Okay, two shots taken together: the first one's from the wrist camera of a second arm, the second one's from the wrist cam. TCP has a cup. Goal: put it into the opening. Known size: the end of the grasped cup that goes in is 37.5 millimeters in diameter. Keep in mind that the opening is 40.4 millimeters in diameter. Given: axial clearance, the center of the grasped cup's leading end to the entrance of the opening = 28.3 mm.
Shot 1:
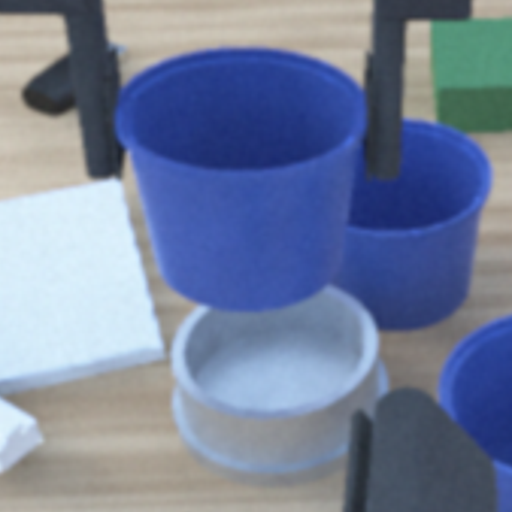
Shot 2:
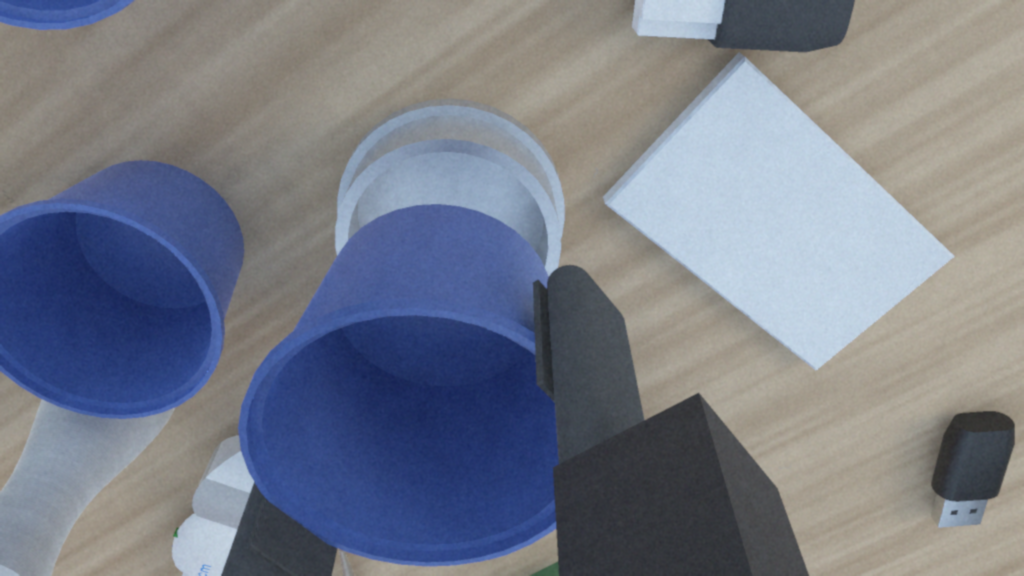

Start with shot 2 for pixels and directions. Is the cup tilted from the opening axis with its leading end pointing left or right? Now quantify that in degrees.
right, 1°
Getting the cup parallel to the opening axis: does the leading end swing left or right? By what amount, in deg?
left, 1°
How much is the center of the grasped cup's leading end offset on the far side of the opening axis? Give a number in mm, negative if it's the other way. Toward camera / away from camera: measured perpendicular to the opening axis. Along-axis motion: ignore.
-4
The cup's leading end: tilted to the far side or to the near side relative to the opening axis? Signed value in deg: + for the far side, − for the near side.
-5
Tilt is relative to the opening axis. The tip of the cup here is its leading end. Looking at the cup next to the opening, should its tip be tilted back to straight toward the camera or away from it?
Its tip should be tilted back away from the camera.
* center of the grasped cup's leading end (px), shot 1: (250, 254)
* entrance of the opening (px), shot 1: (275, 344)
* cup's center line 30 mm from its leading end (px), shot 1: (244, 126)
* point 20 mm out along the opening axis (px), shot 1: (266, 275)
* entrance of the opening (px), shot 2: (448, 247)
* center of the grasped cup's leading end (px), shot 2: (440, 302)
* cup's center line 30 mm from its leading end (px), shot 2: (424, 429)
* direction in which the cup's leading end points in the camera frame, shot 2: [0.00, -0.56, 0.83]
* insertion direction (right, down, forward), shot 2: [-0.03, -0.49, 0.87]
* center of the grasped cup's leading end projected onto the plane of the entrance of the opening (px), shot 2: (448, 230)
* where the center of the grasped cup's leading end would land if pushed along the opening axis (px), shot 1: (264, 354)
